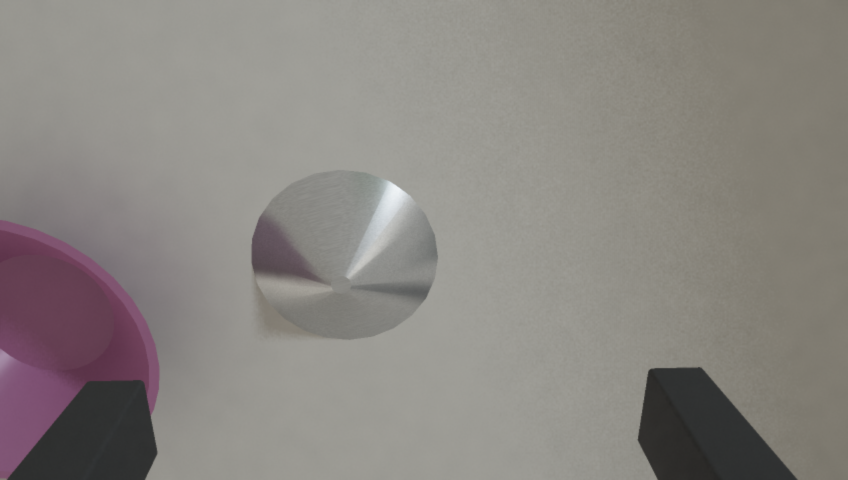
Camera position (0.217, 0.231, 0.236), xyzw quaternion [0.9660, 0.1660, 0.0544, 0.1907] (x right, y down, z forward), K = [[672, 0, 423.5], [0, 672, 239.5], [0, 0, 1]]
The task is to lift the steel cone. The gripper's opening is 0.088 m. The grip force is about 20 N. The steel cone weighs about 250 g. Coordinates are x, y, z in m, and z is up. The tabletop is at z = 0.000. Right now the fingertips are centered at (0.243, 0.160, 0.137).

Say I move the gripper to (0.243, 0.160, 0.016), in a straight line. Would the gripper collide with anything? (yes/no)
no

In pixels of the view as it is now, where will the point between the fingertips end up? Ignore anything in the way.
(397, 194)

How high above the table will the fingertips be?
0.016 m

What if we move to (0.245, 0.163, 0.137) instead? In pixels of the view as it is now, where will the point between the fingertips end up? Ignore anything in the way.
(413, 402)

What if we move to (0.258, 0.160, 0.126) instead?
(469, 396)
